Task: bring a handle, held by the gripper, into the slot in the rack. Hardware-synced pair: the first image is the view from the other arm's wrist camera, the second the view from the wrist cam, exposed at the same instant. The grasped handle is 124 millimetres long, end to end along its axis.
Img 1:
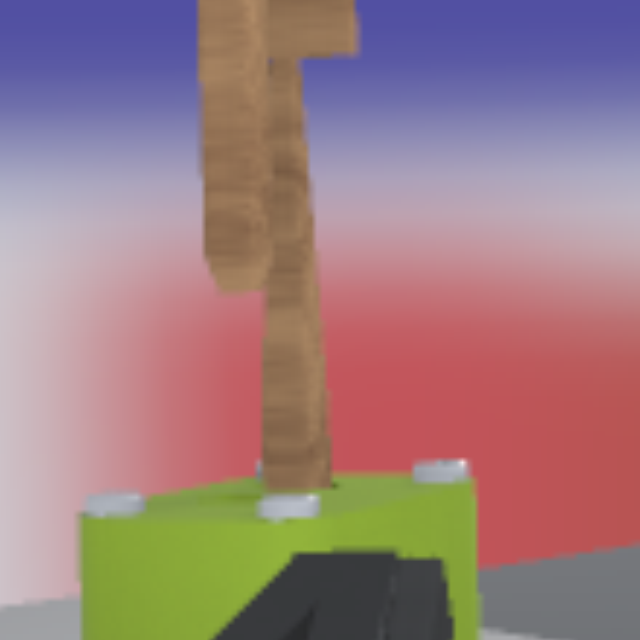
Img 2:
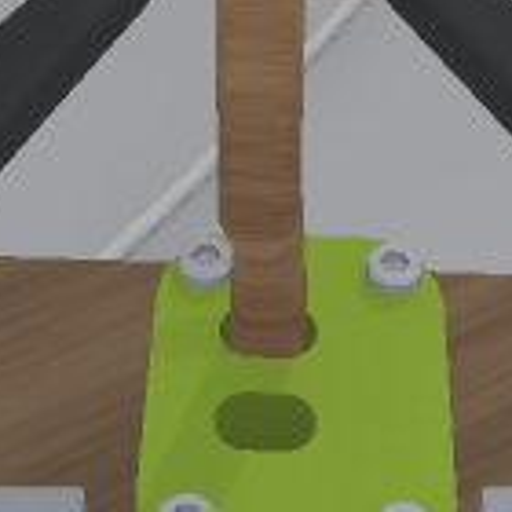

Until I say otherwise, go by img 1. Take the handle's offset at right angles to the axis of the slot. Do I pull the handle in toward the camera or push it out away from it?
Pull it in toward the camera, 2.7 mm.

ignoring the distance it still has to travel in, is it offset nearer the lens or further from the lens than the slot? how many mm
further from the lens, 2.7 mm

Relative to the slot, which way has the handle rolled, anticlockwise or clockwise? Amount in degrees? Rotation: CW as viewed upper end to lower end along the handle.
Clockwise, 2 degrees
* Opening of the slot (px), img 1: x=241, y=498
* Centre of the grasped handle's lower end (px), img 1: x=240, y=292
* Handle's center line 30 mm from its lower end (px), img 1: x=232, y=30
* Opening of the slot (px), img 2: x=265, y=421
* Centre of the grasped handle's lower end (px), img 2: x=258, y=246
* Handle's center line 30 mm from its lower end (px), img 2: x=260, y=19
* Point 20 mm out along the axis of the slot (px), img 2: x=266, y=290
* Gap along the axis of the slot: 23.4 mm
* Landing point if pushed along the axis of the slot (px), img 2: x=257, y=400
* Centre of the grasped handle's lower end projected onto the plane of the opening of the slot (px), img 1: x=246, y=496

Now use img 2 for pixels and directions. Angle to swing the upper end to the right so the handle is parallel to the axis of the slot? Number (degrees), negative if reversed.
0
